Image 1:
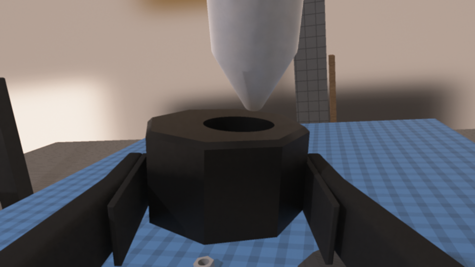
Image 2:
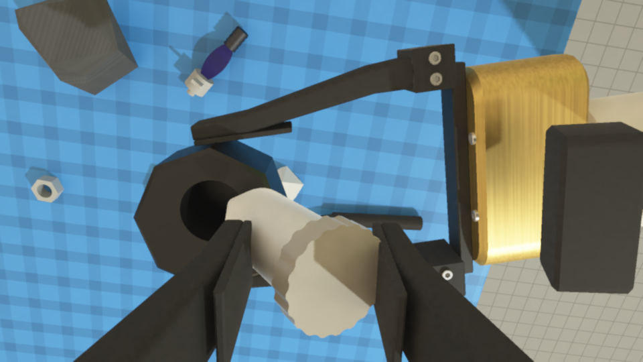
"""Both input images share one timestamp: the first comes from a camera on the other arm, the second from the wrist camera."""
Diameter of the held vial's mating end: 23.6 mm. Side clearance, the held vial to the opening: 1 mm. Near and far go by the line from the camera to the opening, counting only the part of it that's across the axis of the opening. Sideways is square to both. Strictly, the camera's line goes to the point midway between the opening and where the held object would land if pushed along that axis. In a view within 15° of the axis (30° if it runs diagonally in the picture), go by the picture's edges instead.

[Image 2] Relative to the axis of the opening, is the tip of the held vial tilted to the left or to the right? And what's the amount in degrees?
Left, 26°

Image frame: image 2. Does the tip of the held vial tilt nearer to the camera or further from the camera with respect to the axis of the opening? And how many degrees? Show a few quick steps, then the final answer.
Tip at [235, 205]
50 mm back along its center line: [301, 253]
If it were straight, that would be at [202, 265]
The difference has a component of 47.3 px nearer to the camera
At about 3.41 px/mm, that's 47.3 / 3.41 = 13.9 mm
Its tail end leans asin(13.9 / 50) = 16° that way, so its tip points further from the camera
Final answer: Further, 16°

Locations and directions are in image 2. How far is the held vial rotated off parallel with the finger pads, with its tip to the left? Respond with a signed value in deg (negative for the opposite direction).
31

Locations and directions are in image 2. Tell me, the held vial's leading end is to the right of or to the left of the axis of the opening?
Right

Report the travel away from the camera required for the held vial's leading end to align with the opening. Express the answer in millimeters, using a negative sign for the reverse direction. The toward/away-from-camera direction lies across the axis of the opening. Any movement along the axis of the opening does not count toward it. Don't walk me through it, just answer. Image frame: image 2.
10.3

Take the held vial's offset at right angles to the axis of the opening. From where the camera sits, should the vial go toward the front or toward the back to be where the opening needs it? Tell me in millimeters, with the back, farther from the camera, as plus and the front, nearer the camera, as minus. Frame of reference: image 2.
+10.3 mm
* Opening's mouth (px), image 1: [238, 123]
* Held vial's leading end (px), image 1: [253, 105]
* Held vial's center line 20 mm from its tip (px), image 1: [254, 49]
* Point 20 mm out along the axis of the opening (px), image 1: [240, 66]
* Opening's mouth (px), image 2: [212, 211]
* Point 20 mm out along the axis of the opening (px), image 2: [199, 230]
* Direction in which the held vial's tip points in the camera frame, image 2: [-0.52, -0.23, 0.82]
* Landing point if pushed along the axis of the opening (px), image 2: [238, 198]
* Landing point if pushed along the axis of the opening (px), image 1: [252, 131]
